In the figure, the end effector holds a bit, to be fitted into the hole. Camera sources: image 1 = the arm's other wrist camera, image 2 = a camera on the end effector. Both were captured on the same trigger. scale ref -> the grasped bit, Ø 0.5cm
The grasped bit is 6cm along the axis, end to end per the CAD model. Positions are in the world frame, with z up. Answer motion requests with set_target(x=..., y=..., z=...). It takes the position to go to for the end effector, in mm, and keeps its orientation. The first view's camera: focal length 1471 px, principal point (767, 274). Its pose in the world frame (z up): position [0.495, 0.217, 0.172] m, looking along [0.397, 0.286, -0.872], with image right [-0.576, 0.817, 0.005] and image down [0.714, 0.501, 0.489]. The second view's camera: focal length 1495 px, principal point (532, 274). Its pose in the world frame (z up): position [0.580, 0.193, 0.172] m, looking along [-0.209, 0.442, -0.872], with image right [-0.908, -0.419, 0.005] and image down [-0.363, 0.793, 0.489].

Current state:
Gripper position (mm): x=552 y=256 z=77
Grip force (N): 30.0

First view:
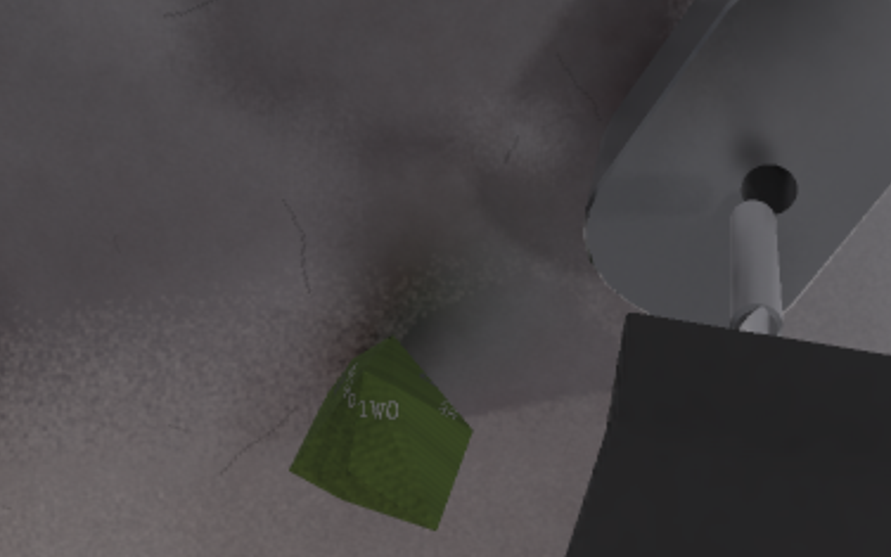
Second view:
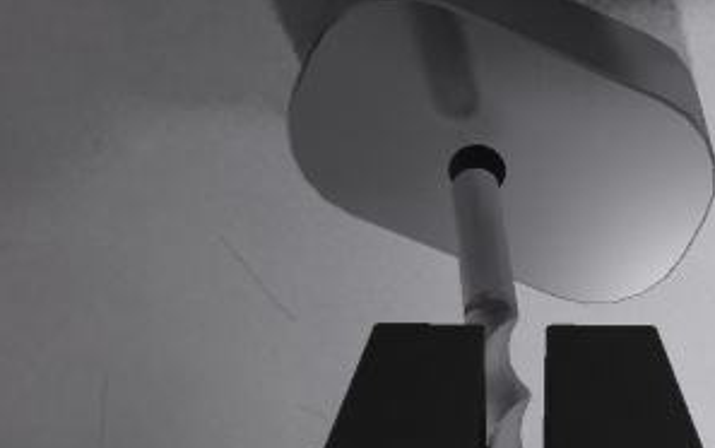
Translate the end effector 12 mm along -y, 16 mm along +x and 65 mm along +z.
set_target(x=568, y=244, z=142)
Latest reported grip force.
30.0 N
